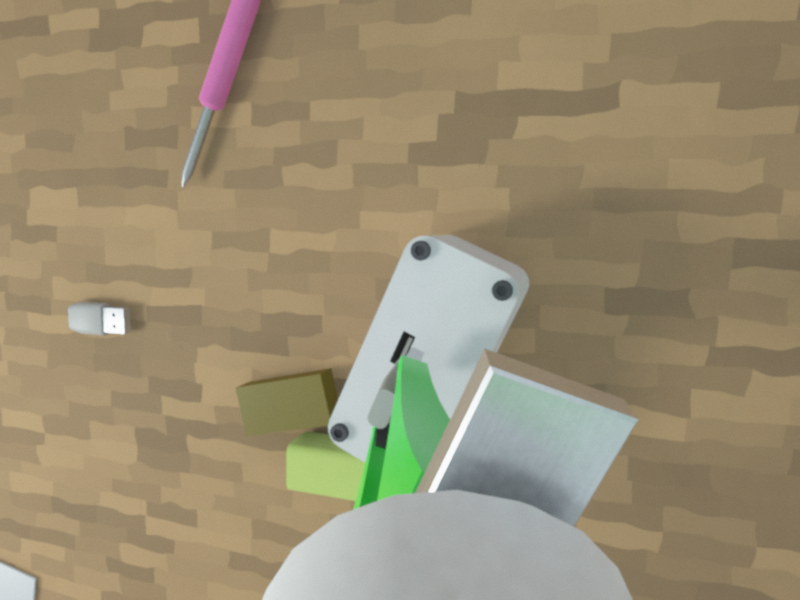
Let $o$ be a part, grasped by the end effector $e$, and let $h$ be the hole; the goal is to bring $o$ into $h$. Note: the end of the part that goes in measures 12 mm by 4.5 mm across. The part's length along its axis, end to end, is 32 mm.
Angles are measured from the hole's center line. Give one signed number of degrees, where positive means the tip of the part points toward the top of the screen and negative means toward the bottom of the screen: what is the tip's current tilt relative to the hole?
10
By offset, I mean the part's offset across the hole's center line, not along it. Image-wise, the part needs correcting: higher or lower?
Higher
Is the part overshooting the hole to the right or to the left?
right
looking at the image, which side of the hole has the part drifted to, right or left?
right
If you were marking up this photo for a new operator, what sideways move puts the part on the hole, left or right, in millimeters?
Left, 6.0 mm
